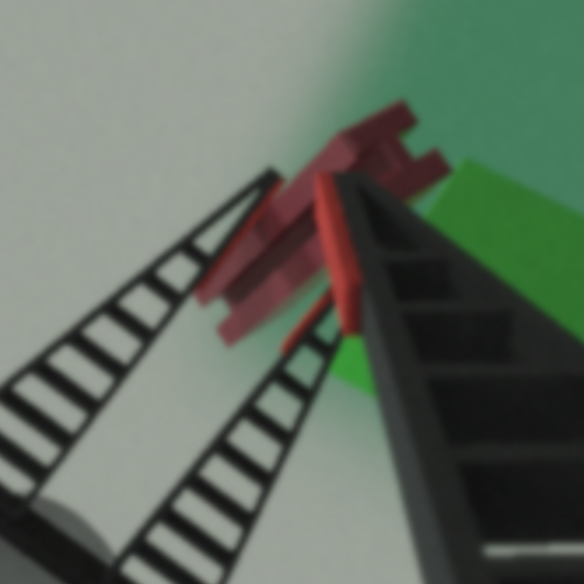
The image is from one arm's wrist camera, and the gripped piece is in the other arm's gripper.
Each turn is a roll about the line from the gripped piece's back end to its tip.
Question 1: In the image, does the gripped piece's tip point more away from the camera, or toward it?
Toward

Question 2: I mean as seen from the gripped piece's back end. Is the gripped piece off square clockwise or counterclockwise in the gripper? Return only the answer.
Counterclockwise
